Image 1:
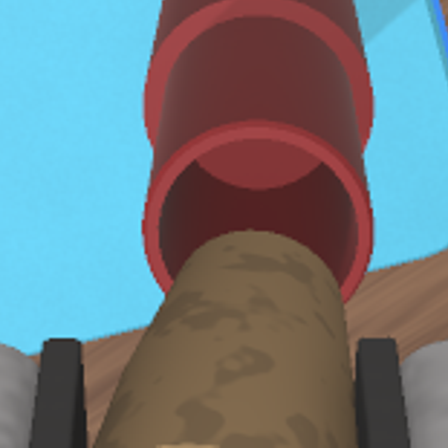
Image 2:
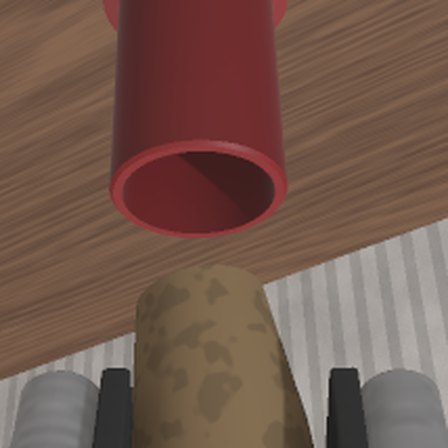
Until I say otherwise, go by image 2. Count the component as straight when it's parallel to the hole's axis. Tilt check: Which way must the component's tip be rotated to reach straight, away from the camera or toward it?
The tip must be rotated 4° toward the camera.

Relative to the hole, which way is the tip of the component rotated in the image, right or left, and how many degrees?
Left, 7 degrees
